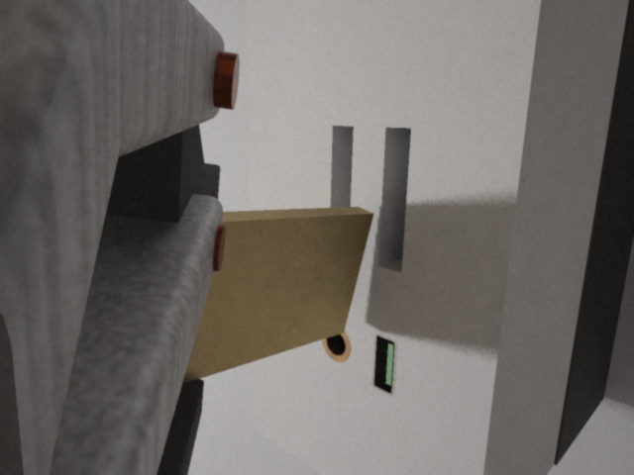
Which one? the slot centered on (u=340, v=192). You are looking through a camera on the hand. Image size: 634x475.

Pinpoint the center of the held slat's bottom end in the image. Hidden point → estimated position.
(351, 271)
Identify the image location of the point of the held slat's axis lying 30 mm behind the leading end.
(234, 292)
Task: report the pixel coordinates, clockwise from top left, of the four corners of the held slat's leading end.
(358, 206), (374, 213), (344, 332), (330, 322)
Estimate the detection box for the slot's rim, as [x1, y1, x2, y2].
[329, 125, 353, 258]
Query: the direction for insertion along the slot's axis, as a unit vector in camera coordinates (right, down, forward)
[0.70, -0.16, 0.70]
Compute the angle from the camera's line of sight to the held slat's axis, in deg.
41°
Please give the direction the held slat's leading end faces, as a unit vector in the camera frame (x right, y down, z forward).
[0.70, -0.07, 0.71]
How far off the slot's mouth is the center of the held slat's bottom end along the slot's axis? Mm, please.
4 mm
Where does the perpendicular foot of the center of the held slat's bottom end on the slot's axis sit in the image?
(327, 194)
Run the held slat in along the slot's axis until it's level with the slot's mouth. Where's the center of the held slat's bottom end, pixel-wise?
(363, 267)
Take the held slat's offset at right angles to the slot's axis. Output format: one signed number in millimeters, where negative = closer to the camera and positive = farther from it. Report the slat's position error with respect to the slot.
-2
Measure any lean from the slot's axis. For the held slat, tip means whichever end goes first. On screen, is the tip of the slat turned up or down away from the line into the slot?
down
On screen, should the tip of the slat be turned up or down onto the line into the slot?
up
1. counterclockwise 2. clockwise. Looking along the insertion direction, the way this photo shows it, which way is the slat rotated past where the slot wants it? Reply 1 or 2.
2
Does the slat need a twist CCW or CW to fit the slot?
It needs a 10° twist CCW.
